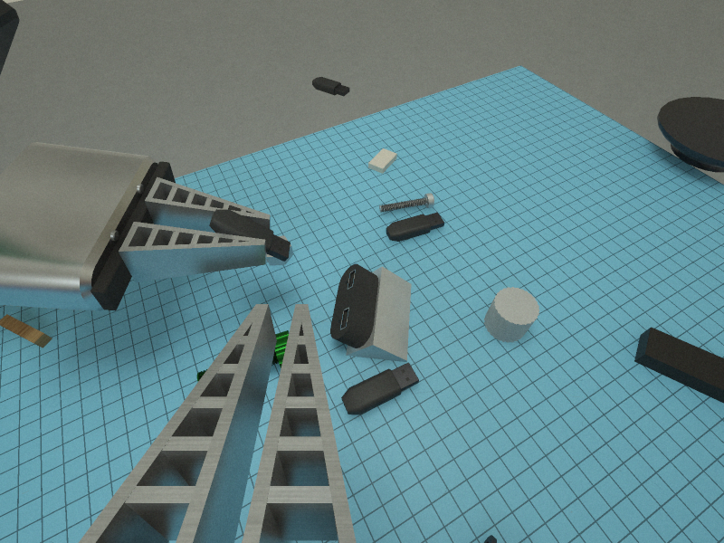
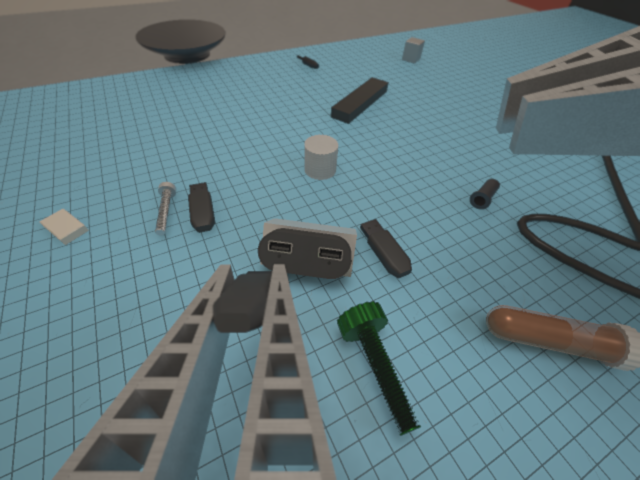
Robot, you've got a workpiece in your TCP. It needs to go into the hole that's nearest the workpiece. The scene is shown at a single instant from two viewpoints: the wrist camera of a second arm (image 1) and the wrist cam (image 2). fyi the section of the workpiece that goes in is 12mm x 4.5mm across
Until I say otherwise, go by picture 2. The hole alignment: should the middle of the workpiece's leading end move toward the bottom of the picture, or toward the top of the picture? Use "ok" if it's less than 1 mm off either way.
Up

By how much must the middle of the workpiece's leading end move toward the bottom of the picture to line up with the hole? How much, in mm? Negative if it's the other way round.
-4

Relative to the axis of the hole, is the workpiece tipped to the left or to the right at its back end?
Right

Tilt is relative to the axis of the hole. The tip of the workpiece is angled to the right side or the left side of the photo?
It is angled to the left side.

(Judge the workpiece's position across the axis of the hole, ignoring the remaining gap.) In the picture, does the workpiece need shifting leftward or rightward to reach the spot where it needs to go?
It needs shifting leftward.

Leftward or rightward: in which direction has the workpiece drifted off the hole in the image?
Rightward

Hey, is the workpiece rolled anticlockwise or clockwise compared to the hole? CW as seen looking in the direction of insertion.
Anticlockwise

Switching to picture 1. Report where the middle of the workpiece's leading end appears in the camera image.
[287, 252]

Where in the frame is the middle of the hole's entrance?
[351, 279]

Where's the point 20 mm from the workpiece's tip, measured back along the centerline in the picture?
[255, 237]

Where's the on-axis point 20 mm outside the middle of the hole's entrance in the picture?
[325, 264]

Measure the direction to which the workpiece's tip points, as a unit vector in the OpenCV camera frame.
[0.78, 0.37, 0.51]

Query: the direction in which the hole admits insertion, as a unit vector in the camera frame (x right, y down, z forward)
[0.77, 0.44, 0.46]

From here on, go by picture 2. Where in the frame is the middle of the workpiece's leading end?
[262, 276]

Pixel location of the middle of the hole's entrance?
[280, 246]

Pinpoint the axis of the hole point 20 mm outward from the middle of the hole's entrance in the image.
[271, 254]

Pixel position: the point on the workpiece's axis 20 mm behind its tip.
[251, 292]

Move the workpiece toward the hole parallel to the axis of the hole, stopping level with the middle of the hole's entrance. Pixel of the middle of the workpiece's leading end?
[283, 253]

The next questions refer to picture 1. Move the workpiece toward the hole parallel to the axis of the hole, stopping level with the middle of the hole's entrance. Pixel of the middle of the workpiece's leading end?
[347, 284]
